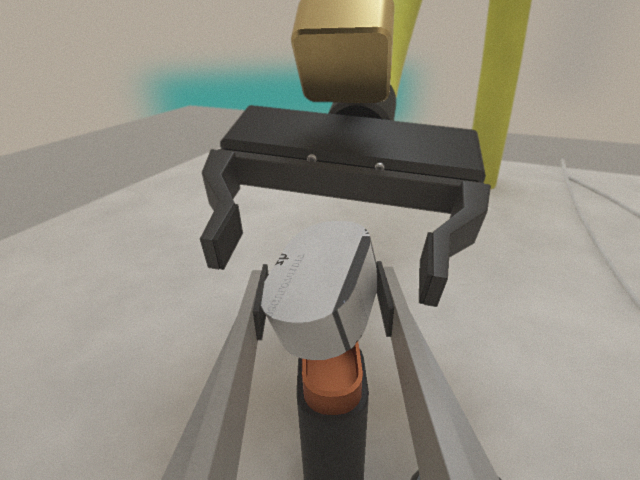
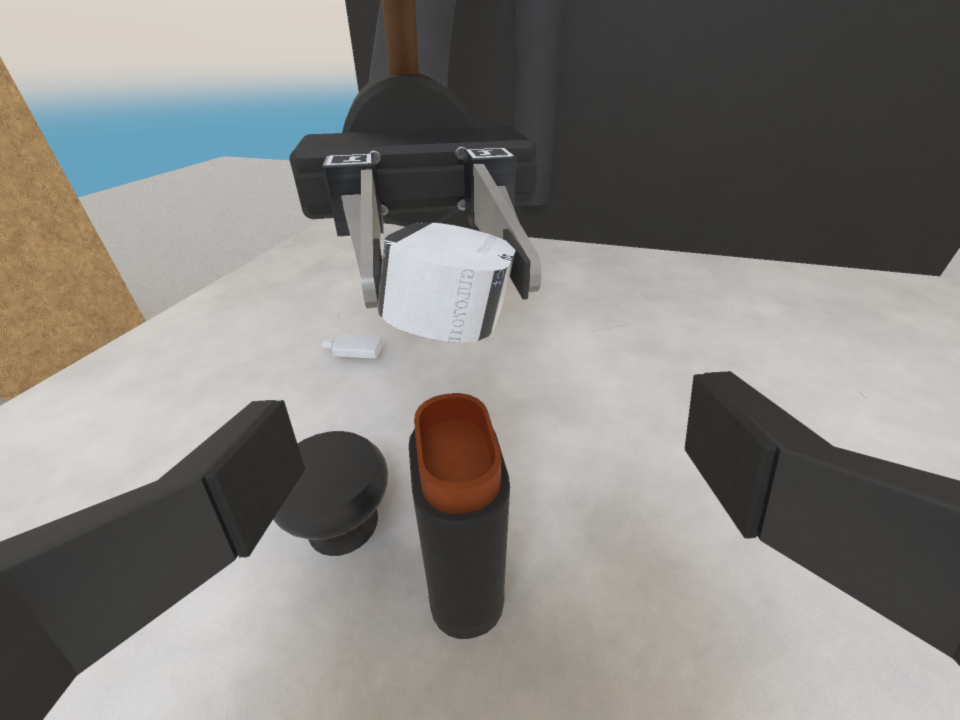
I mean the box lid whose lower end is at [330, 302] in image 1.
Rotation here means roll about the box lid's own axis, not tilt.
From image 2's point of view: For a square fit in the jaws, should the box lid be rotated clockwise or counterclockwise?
counterclockwise

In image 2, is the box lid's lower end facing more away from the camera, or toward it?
away

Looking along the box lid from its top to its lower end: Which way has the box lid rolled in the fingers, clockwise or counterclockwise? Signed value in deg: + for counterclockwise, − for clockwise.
-20
